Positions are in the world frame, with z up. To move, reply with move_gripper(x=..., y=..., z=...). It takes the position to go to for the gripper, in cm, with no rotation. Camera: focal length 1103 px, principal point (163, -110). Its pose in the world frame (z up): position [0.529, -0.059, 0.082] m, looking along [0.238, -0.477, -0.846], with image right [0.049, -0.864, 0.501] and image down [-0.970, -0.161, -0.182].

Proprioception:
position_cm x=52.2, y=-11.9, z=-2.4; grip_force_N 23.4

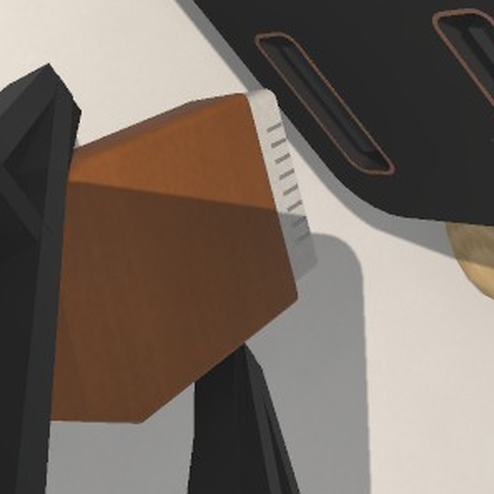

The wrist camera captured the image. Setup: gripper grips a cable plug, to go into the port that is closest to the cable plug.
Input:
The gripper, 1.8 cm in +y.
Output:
move_gripper(x=52.2, y=-10.1, z=-2.4)

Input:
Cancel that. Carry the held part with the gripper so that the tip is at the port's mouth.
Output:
move_gripper(x=53.1, y=-12.5, z=-2.2)
